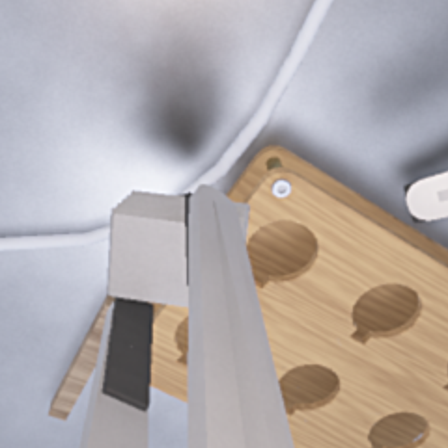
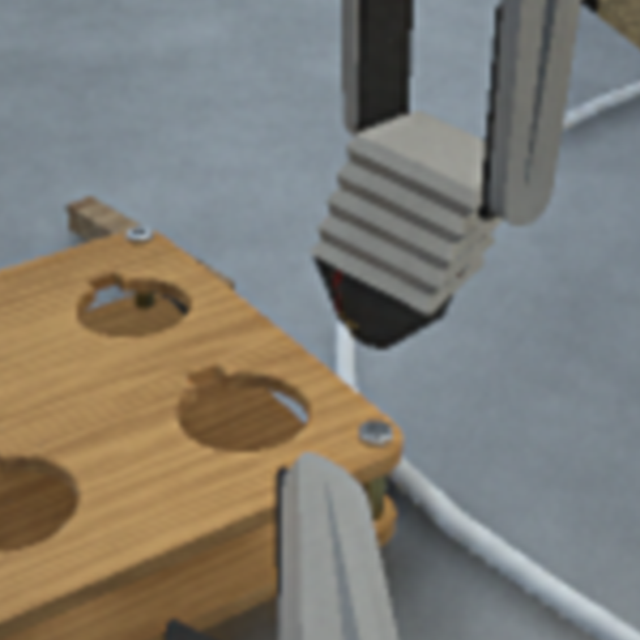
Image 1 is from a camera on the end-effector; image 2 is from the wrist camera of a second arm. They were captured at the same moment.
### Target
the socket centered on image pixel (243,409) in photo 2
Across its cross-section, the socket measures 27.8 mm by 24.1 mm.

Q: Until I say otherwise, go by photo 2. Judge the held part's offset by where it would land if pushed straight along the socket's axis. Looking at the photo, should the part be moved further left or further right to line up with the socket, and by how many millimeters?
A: Further left, 23 mm
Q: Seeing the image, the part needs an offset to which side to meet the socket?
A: The left
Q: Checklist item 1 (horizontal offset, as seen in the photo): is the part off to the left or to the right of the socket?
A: Right
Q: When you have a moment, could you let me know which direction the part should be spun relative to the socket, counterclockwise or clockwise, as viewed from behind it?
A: Clockwise
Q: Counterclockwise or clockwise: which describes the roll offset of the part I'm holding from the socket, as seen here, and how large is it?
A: Counterclockwise, 29°.
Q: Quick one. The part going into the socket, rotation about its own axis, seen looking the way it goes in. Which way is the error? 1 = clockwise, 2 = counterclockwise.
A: 2
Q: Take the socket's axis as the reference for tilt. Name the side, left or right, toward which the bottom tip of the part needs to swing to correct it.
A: right
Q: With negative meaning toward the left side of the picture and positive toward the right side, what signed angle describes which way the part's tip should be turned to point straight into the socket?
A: +17°
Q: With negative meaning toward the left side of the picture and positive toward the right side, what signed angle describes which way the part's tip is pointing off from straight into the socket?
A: -17°
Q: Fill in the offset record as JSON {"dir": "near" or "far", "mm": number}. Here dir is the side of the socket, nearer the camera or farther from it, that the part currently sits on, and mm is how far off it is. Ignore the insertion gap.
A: {"dir": "far", "mm": 22}
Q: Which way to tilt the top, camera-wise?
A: Toward the camera.
